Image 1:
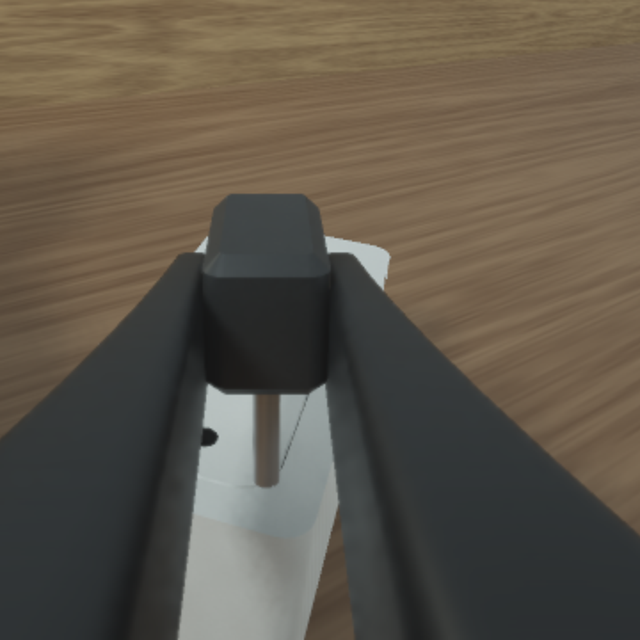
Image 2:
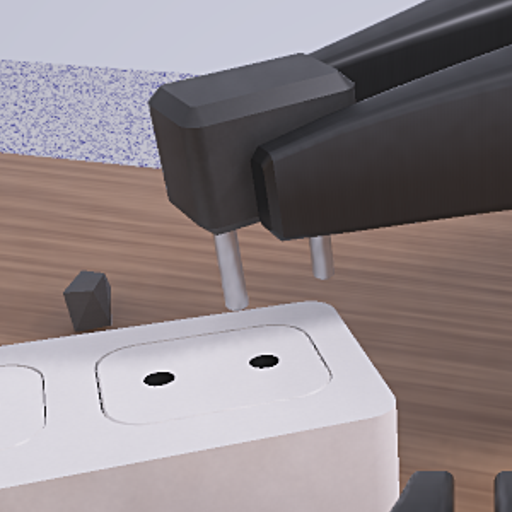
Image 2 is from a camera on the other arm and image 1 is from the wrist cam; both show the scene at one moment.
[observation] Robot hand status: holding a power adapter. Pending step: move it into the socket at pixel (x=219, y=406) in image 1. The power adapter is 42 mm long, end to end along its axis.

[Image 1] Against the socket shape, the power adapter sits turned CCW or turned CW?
CCW
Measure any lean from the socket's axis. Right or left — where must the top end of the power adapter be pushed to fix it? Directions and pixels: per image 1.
It must be pushed to the right.
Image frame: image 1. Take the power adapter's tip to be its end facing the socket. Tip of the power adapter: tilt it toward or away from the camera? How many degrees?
Away, 5°
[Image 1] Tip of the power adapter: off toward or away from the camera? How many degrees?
Toward, 5°
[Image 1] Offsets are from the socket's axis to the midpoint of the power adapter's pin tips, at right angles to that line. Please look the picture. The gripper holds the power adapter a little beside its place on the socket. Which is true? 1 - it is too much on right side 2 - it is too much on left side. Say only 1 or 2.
1
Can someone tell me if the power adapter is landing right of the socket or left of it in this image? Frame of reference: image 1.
It's landing right of it.
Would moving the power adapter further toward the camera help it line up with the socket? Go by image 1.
No
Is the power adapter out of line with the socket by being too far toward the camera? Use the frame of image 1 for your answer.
Yes
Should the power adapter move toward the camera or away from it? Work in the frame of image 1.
away
